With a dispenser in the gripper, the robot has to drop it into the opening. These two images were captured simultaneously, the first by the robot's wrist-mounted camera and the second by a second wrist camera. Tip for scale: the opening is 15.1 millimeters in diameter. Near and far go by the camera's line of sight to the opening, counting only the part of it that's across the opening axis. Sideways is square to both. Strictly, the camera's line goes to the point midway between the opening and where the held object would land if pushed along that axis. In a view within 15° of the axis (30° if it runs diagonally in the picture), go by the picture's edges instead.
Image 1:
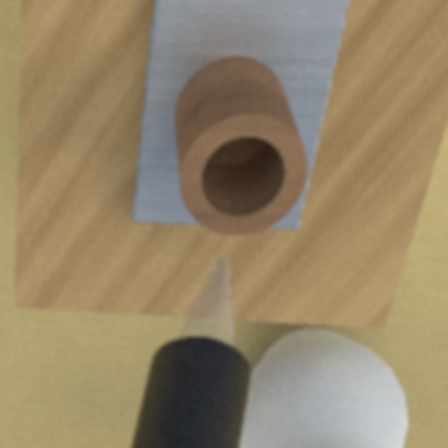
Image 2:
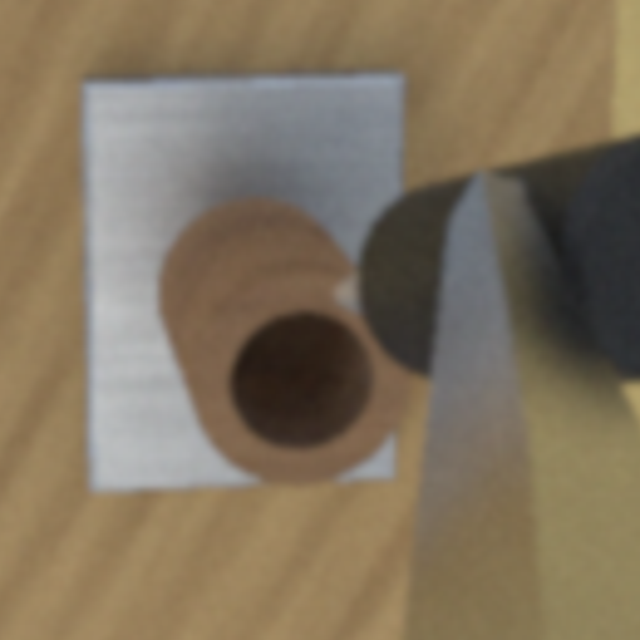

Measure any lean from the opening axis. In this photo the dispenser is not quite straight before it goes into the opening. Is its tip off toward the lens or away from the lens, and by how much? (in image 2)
Away from the lens, 11°
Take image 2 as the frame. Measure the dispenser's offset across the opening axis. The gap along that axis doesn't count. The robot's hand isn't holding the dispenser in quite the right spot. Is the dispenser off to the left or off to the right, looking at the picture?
It's off to the right.
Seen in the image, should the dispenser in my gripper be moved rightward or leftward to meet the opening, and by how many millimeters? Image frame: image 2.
Leftward, 8 mm
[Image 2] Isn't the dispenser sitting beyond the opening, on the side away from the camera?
No
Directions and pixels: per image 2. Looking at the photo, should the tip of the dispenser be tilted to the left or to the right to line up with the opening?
To the right.
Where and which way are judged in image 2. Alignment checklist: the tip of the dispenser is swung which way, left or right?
left
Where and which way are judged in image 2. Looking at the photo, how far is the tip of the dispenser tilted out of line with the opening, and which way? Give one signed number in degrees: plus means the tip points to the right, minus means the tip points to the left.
-17°
